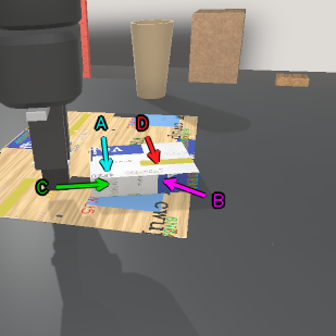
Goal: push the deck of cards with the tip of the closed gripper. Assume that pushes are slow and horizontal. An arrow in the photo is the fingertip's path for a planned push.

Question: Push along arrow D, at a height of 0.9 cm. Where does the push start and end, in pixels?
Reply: From [147, 137] to [156, 161]

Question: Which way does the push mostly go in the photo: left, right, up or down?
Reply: down

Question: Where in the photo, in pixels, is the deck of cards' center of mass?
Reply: [140, 167]

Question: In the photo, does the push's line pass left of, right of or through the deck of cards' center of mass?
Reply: Right of it

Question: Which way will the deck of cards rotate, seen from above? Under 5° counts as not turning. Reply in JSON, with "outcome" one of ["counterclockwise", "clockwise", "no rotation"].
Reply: {"outcome": "clockwise"}
